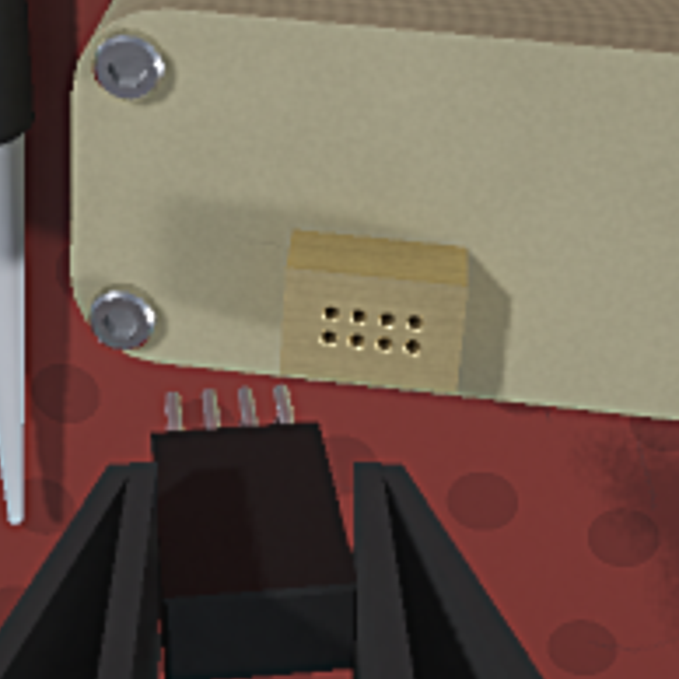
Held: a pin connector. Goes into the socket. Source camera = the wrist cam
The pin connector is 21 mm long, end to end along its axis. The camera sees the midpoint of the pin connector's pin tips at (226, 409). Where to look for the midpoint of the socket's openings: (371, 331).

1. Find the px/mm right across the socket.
11.0

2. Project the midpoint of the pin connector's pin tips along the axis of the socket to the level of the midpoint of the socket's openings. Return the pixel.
(269, 205)

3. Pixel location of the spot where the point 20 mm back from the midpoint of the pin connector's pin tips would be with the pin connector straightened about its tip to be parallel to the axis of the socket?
(181, 624)

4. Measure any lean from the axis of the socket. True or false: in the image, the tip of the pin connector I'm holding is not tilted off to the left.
False

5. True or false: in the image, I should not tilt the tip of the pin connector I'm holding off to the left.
True

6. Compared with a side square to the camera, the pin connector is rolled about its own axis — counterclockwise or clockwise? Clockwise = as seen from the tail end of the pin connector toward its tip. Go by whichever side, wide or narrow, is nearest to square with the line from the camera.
Clockwise

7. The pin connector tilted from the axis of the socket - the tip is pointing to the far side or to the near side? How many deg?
Far side, 2 degrees

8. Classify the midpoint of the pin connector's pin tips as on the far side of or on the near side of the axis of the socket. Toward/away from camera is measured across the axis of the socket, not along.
Near side
